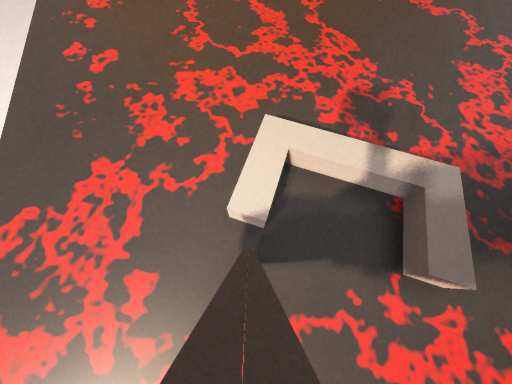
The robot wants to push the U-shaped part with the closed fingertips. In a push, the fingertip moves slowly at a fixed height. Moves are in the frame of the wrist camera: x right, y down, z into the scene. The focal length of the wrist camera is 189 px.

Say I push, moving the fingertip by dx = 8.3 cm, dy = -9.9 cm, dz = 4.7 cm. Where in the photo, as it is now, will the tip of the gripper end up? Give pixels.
[338, 136]

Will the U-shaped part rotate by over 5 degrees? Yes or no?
Yes
